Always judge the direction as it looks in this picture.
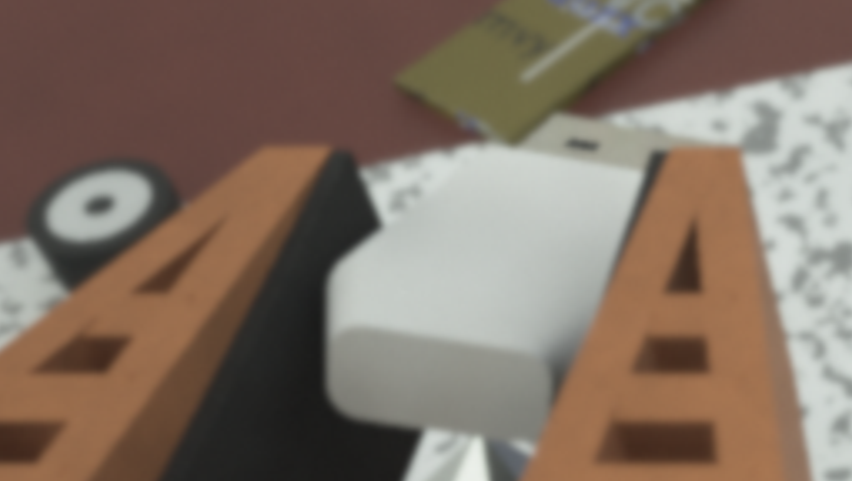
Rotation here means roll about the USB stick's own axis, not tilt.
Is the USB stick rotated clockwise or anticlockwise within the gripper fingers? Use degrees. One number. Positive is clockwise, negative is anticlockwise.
+11

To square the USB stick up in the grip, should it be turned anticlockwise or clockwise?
Anticlockwise
